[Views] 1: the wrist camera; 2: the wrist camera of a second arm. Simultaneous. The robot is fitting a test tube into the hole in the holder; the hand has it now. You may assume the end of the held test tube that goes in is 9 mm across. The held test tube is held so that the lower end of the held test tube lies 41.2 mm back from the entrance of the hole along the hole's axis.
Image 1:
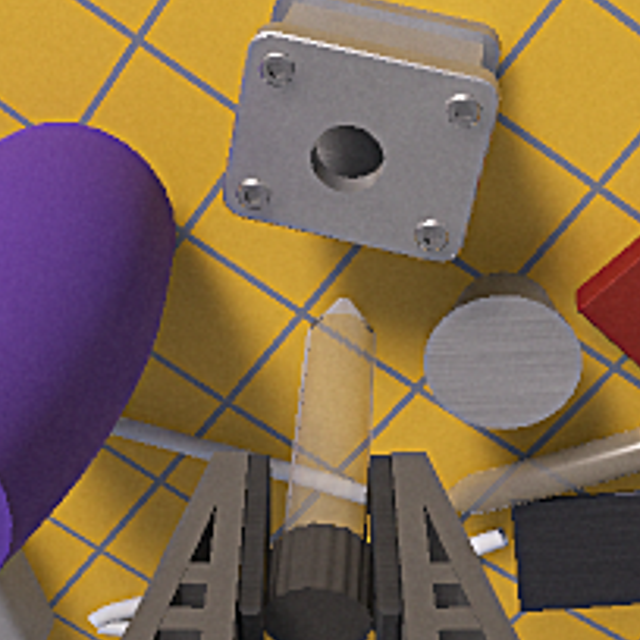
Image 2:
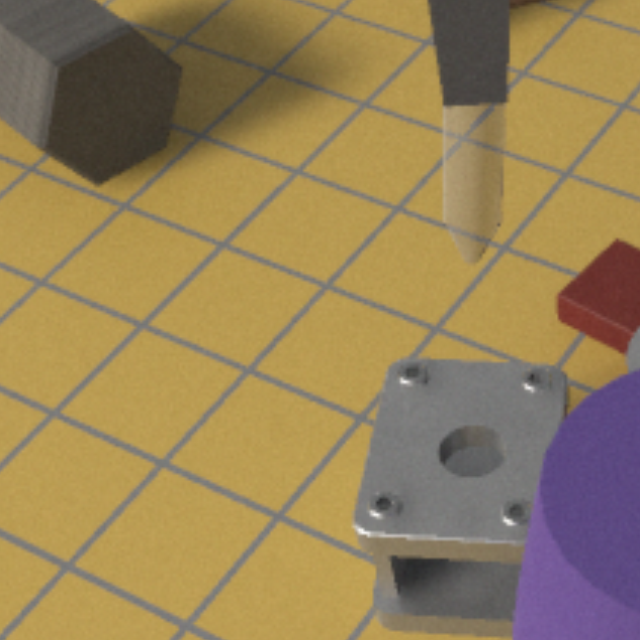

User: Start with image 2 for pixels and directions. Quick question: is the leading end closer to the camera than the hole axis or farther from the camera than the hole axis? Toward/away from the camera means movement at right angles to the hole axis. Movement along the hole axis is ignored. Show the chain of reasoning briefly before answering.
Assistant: Image 2: leading end at [471, 259], hole at [472, 450]
Image 1: leading end at [343, 304], hole at [347, 159]
Let g be the gap along the axis, d the offset away from image 2's camera, and s the offset to the right in image 2
s ≈ 3.7 mm
In image 2 it looks 29.7 mm out along the axis: 0.64 g + 0.77 d - 0.01 s = 29.7
In image 1 it looks 5.3 mm across the axis (right is positive): 0.96 d + 0.29 s = 5.3
Solving: g = 41.2 mm, d = 4.4 mm
=> Farther
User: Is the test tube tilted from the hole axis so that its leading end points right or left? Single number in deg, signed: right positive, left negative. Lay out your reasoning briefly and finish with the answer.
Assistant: Leading end at [471, 259]
20 mm back along its center line: [473, 151]
If it were straight, that would be at [460, 158]
The difference has a component of 14.0 px right
At about 6.87 px/mm, that's 14.0 / 6.87 = 2.0 mm
Its rear end leans asin(2.0 / 20) = 6° that way, so its leading end points left
=> -6
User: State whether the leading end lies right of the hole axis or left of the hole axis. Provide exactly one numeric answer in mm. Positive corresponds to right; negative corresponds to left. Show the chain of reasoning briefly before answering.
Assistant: Leading end at [471, 259], hole at [472, 450]
Gap along the axis ≈ 41.2 mm
Pushed straight in, it lands at [491, 429]
Its miss has a component of 20.9 px right
Scale that way ≈ 5.64 px/mm
Offset = 20.9 / 5.64 = 3.7 mm
=> 3.7
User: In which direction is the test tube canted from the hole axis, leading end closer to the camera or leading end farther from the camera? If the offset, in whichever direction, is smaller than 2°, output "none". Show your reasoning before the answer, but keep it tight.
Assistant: Leading end at [471, 259]
20 mm back along its center line: [473, 151]
If it were straight, that would be at [460, 158]
The difference has a component of 6.3 px farther from the camera
At about 4.42 px/mm, that's 6.3 / 4.42 = 1.4 mm
Its rear end leans asin(1.4 / 20) = 4° that way, so its leading end points closer to the camera
=> Closer
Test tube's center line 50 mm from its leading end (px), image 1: [320, 582]
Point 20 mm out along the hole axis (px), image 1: [331, 211]
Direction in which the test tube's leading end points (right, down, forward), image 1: [0.06, -0.40, 0.91]
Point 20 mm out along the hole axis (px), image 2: [462, 374]
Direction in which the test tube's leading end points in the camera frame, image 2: [-0.07, 0.67, 0.74]
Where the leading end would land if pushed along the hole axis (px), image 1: [374, 180]
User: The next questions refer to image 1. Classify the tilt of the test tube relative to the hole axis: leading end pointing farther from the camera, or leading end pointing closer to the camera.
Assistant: Closer
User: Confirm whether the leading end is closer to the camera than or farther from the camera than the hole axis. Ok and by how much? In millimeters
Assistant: Farther, 2.4 mm
